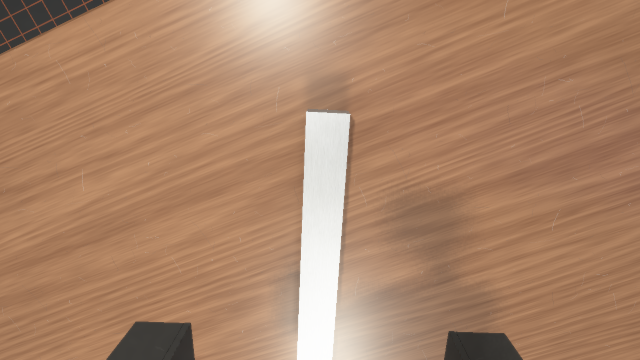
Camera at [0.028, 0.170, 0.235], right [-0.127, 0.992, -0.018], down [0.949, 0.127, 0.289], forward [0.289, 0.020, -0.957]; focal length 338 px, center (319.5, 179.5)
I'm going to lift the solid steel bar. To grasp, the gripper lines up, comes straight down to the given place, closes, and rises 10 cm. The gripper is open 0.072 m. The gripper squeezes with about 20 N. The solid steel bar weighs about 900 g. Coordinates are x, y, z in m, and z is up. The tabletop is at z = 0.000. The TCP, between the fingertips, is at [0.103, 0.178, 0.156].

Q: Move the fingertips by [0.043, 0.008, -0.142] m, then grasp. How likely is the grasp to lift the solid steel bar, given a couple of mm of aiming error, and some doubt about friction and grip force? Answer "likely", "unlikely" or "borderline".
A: likely

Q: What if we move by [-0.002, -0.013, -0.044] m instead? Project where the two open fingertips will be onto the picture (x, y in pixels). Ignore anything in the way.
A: [203, 258] and [377, 264]

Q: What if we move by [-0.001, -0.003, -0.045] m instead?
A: [227, 262] and [400, 267]
